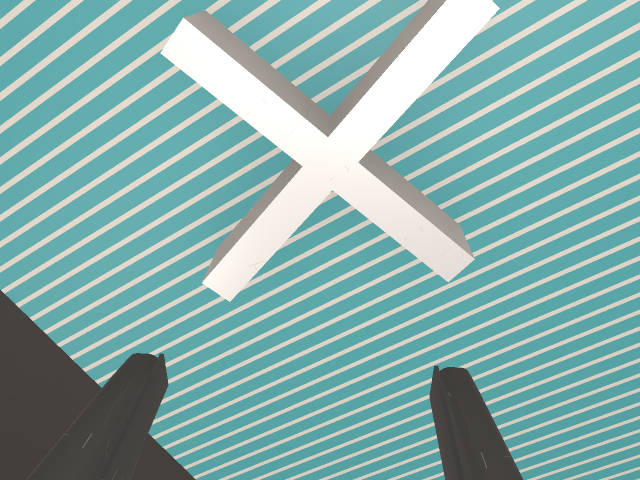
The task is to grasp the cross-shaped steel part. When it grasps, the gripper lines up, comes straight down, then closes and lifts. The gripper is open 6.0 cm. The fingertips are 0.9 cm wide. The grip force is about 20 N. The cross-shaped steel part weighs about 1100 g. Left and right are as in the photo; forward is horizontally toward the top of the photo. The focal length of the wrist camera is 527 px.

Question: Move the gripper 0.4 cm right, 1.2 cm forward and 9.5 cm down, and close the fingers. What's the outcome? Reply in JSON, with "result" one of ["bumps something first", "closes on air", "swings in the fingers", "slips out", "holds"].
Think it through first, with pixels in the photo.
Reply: Open fingertips: (248, 173) and (407, 179)
Their height above the table: 4.0 cm
Way in: clear.
Between the pads: nothing. They close 0.7 cm short of it.
Answer: {"result": "closes on air"}
